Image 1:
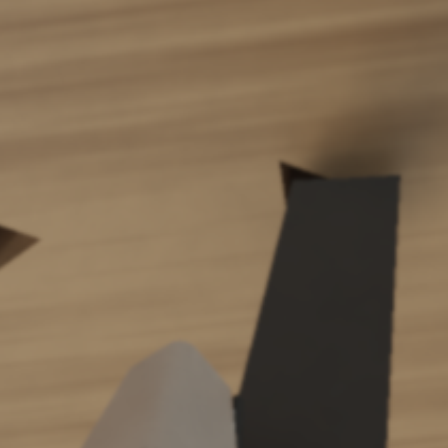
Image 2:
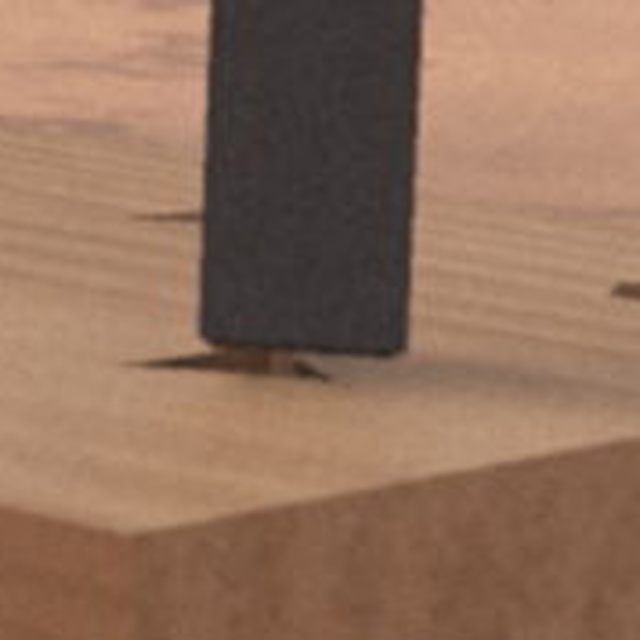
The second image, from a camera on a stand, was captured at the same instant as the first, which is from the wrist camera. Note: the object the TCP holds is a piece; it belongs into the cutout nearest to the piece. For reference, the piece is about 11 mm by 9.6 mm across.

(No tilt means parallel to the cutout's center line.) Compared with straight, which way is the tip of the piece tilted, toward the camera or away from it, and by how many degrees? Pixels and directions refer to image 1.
Away from the camera, 8°

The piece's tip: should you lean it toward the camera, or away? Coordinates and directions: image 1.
toward

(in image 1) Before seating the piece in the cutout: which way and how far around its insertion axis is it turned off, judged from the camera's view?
counterclockwise 28°

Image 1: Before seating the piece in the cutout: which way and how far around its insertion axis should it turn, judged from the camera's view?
clockwise 28°

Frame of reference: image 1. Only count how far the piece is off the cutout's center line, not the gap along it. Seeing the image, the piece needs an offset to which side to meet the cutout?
The left

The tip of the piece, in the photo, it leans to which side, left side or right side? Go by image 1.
right

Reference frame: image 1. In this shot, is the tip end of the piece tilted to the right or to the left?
It's tilted to the right.

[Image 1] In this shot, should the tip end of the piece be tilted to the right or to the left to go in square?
It should be tilted to the left.
